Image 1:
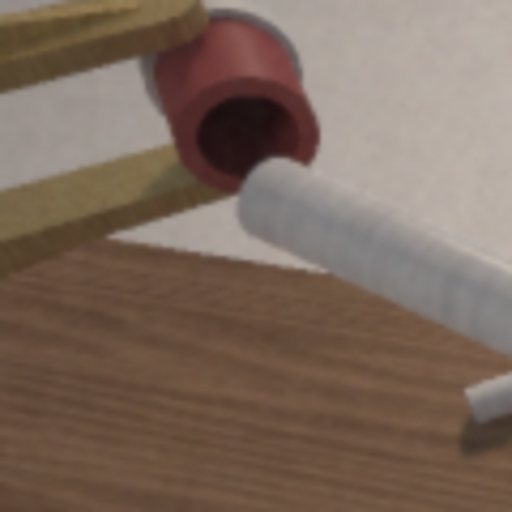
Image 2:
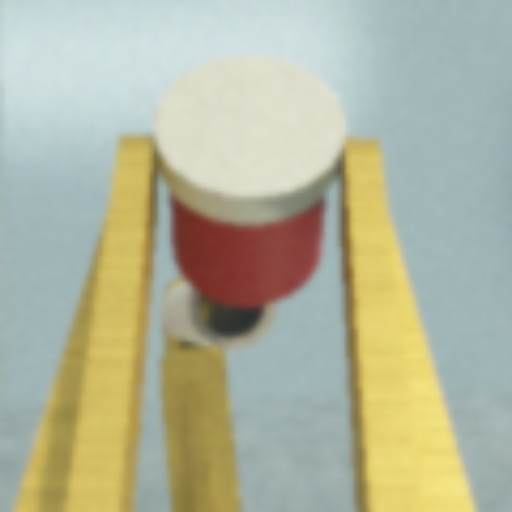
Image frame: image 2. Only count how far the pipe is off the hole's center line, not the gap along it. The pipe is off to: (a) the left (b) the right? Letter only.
a
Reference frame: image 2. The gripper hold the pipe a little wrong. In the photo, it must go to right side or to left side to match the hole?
Right side
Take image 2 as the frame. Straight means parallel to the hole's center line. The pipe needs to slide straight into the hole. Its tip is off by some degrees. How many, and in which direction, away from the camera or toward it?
33.2 degrees, toward the camera.
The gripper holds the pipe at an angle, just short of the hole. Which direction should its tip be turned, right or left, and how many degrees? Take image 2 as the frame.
Left, 5.7 degrees
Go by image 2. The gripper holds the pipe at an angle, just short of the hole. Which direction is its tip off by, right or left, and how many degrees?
Right, 5.7 degrees
